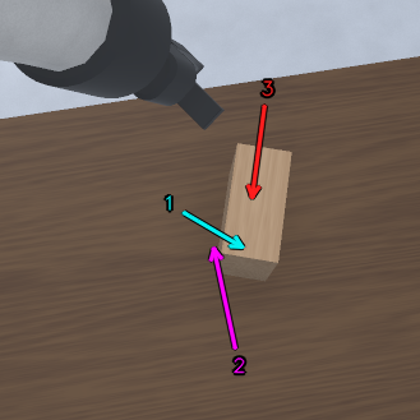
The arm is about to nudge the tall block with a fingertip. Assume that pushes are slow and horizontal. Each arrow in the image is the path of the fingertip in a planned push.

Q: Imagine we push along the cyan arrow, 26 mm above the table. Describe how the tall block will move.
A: It slides, and turns counterclockwise by about 35° (seen from above).
